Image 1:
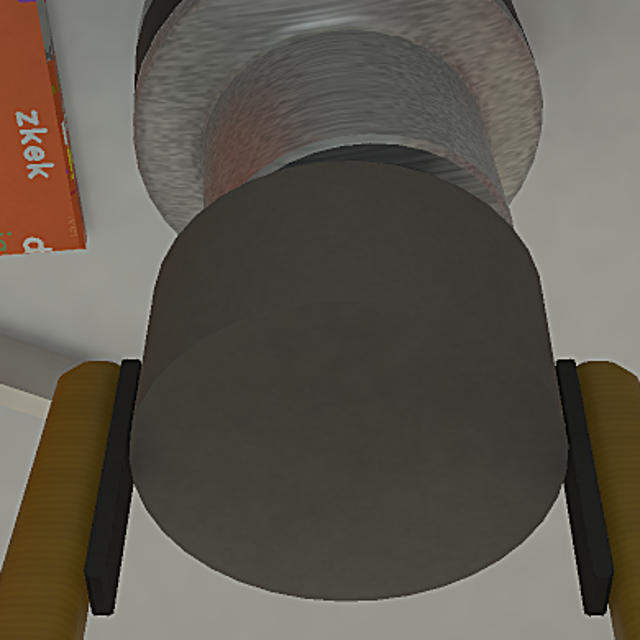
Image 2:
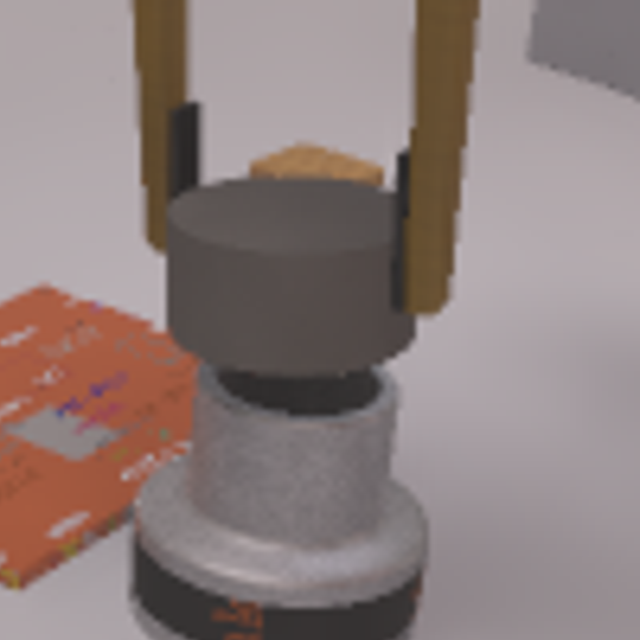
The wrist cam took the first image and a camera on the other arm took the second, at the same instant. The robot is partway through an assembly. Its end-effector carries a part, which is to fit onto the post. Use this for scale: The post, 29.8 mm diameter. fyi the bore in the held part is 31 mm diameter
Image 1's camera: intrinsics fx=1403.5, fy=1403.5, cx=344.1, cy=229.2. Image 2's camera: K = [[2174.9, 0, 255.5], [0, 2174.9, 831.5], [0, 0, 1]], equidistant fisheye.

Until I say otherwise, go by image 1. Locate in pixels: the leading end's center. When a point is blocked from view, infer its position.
[348, 317]
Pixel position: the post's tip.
[362, 267]
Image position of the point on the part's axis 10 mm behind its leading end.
[348, 395]
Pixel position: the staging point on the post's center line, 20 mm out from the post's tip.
[387, 418]
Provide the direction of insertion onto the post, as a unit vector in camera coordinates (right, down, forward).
[-0.10, -0.61, 0.78]
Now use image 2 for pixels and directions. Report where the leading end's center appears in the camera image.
[291, 330]
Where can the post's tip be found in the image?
[298, 378]
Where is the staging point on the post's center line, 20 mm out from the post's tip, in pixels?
[313, 251]
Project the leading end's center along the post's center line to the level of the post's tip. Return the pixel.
[286, 373]
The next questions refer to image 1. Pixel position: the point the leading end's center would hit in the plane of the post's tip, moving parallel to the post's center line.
[341, 268]
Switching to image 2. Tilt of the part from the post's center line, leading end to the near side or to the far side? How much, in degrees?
near side, 2.6°
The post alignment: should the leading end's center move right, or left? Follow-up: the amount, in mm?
right, 2 mm
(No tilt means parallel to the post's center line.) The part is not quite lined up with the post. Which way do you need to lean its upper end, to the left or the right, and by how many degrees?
To the right, 4.8°
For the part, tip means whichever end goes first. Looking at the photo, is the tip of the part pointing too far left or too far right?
It's pointing too far right.
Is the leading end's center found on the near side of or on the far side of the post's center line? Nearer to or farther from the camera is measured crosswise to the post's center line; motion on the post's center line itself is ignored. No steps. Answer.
far side
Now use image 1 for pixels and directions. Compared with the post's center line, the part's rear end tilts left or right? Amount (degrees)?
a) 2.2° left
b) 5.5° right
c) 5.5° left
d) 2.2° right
c
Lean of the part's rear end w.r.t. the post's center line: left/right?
left
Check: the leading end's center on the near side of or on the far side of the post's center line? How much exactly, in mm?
0 mm
